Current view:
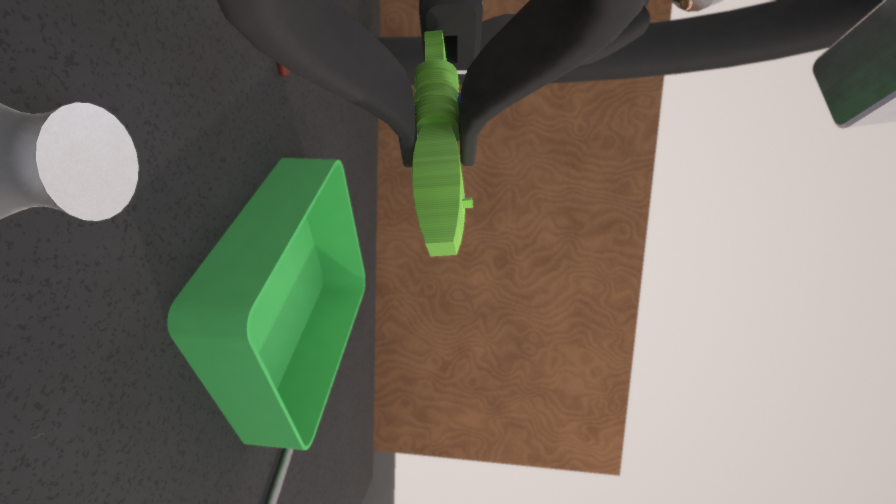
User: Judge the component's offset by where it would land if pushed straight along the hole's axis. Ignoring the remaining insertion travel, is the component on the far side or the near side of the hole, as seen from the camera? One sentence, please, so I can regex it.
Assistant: It is on the near side.
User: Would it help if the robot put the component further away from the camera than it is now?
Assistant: Yes
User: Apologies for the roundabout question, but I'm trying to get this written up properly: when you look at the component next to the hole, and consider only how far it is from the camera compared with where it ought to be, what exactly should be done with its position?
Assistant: Move it farther from the camera
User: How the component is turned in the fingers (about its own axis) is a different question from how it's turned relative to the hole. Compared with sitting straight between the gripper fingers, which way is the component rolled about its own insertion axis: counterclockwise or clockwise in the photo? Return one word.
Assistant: counterclockwise
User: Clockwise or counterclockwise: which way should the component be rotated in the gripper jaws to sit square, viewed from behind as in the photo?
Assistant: Clockwise
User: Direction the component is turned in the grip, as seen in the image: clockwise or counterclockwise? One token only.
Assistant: counterclockwise
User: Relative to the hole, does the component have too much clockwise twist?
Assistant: No.
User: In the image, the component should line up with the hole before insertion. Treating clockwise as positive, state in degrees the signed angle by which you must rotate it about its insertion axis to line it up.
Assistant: +4.4°
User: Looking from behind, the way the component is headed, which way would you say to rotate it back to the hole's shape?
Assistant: Clockwise.
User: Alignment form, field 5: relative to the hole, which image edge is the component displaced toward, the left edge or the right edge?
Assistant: Left edge
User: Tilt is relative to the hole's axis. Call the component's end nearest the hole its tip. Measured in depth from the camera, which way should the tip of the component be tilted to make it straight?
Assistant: Toward the camera
